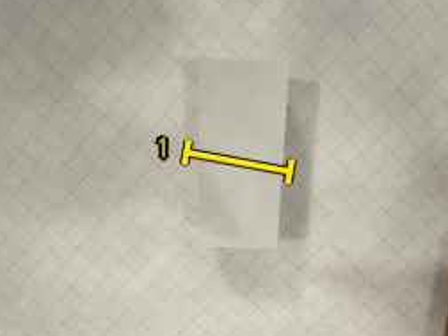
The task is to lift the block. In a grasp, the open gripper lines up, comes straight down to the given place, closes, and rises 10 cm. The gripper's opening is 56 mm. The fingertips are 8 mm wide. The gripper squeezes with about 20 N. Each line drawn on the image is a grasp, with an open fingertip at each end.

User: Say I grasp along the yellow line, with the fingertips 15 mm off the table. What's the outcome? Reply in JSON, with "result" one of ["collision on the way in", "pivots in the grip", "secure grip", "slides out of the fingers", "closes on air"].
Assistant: {"result": "secure grip"}
